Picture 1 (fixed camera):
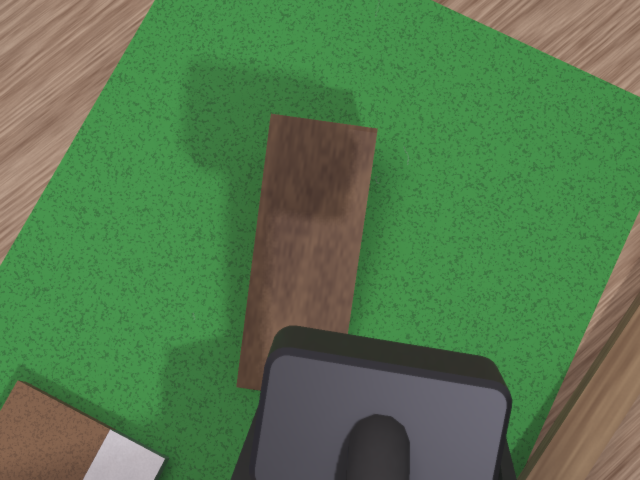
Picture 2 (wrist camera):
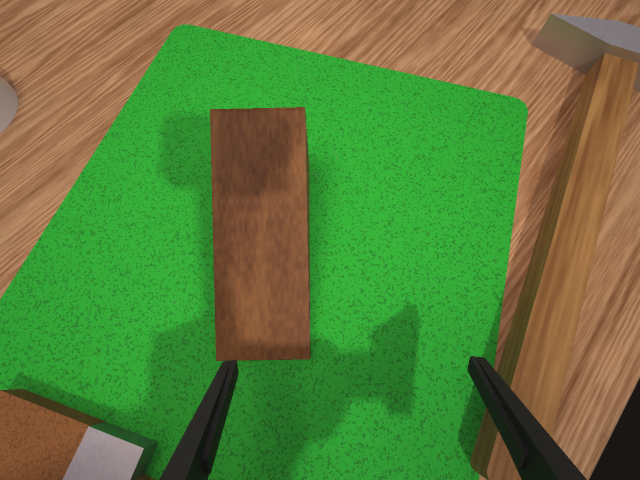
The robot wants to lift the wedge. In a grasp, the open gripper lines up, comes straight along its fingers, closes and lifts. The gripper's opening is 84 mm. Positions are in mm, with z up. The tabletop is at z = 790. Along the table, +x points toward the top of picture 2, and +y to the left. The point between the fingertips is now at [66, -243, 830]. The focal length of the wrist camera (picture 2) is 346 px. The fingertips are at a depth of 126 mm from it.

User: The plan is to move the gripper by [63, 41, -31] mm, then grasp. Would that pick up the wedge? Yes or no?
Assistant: Yes

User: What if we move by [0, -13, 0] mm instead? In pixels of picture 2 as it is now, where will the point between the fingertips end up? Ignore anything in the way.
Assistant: [388, 364]
